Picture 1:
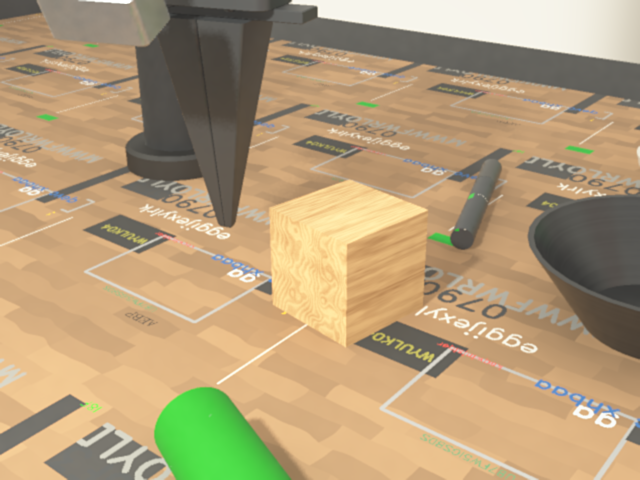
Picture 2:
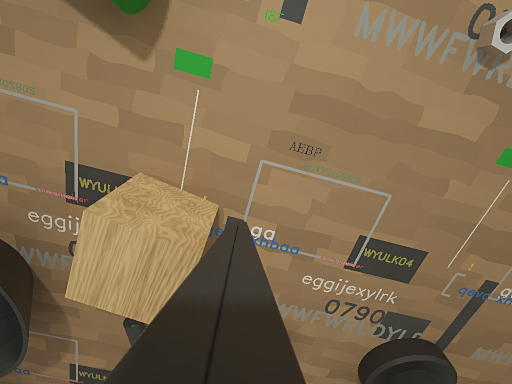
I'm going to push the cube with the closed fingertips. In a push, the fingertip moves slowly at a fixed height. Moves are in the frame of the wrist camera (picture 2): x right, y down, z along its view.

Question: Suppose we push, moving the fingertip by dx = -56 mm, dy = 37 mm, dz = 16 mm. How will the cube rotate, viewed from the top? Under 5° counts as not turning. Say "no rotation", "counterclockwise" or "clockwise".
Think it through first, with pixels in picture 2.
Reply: The push goes from [238, 224] to [150, 280].
In picture 2, it goes mostly left.
The center of mass is at [152, 245]. Projected to the push's height, it's at [137, 267].
The push's line passes below the center of mass.
Pushing left, below the center of mass, turns it clockwise.
Answer: clockwise

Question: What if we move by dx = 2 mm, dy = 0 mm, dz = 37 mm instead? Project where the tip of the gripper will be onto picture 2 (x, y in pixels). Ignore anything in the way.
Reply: [244, 217]

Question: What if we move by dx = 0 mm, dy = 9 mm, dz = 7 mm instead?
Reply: [239, 238]

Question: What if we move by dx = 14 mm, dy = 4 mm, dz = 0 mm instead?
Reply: [264, 231]

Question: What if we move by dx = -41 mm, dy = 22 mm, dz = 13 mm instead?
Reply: [173, 257]

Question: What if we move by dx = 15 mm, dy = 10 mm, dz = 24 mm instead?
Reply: [265, 234]

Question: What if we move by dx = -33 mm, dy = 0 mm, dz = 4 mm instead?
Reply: [180, 223]

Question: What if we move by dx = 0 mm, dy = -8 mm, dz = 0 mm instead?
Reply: [238, 209]

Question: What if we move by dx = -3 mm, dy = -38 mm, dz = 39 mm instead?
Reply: [238, 163]
